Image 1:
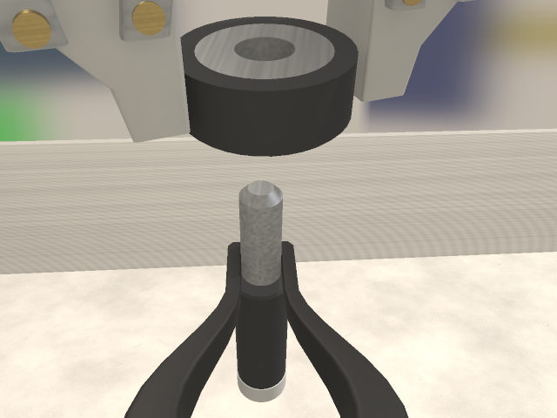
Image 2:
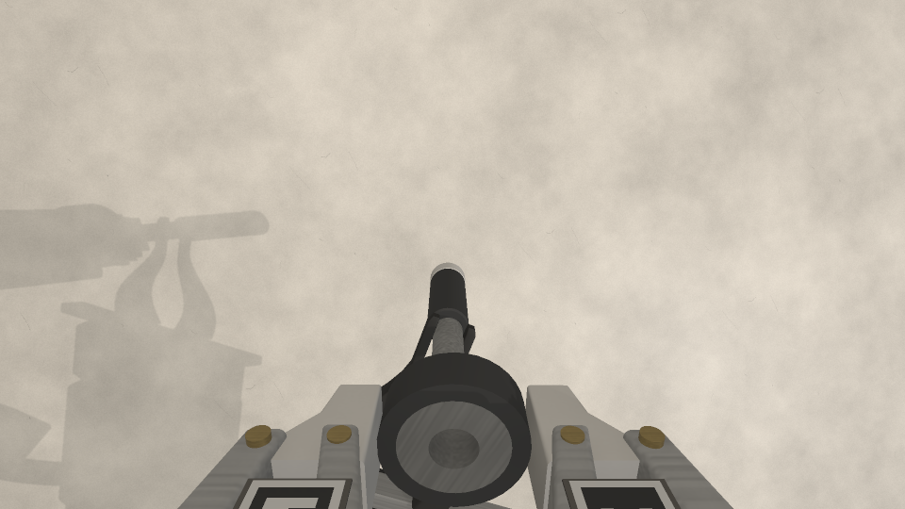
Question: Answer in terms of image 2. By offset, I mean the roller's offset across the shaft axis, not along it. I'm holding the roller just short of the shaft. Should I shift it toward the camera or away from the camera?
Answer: I should shift it away from the camera.
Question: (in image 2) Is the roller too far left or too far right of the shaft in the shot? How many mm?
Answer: Right, 2 mm
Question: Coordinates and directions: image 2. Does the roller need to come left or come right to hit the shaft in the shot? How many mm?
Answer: Left, 2 mm
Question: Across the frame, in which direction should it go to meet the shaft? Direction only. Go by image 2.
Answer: left
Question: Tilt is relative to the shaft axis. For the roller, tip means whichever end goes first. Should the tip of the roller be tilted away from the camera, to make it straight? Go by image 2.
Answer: Yes
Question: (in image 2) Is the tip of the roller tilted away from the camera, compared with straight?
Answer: No
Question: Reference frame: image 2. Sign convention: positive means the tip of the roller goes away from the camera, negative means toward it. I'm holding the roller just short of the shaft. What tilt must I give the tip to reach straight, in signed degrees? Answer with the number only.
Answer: 1.7
